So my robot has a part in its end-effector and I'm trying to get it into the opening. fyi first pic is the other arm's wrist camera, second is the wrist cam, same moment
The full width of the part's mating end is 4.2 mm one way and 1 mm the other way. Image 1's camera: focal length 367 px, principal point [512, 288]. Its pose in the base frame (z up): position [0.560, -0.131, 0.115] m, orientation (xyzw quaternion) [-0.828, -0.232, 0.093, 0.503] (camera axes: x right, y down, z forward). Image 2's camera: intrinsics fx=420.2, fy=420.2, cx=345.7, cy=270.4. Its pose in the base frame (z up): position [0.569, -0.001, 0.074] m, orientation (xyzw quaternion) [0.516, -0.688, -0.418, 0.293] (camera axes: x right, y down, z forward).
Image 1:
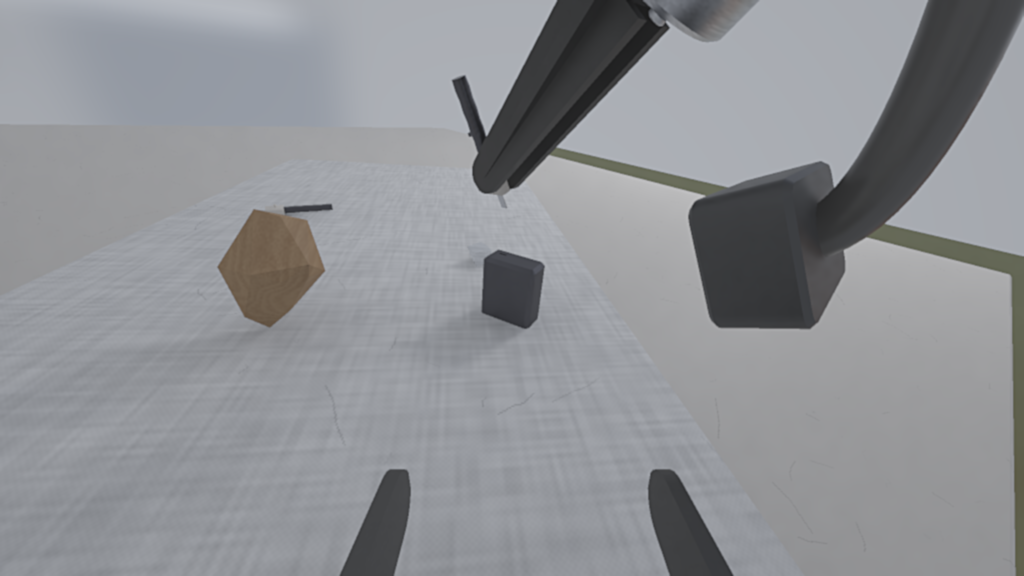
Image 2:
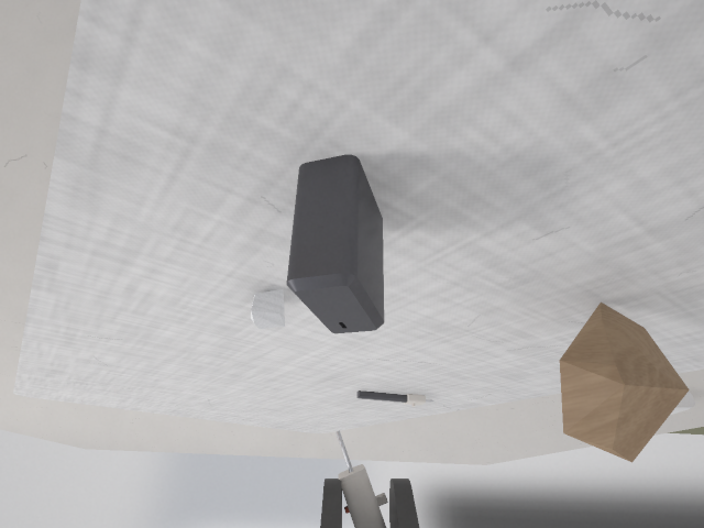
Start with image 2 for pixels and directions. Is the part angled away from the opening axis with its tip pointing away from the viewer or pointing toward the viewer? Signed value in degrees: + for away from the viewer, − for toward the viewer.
-9
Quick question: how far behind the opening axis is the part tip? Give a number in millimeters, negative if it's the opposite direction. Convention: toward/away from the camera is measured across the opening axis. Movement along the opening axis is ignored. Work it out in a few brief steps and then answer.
Image 2: tip at [337, 431], opening at [342, 325]
Image 1: tip at [504, 207], opening at [502, 254]
Let g be the gap along the axis, d the offset away from image 2's camera, and s the offset to the right in image 2
s ≈ -0.4 mm
In image 2 it looks 24.3 mm out along the axis: 0.93 g + 0.36 d = 24.3
In image 1 it looks -0.9 mm across the axis (right is positive): -0.69 d - 0.73 s = -0.9
Solving: g = 25.5 mm, d = 1.7 mm
=> 1.7
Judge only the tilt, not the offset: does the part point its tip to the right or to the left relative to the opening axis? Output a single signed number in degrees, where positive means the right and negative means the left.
-22
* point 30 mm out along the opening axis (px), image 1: [506, 199]
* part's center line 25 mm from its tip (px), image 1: [488, 161]
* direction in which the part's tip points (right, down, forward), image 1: [0.30, 0.75, 0.59]
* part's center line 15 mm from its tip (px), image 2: [361, 499]
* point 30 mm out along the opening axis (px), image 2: [338, 452]
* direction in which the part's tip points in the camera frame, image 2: [-0.35, -0.88, 0.32]
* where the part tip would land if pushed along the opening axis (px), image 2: [341, 327]
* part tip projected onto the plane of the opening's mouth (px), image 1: [501, 253]
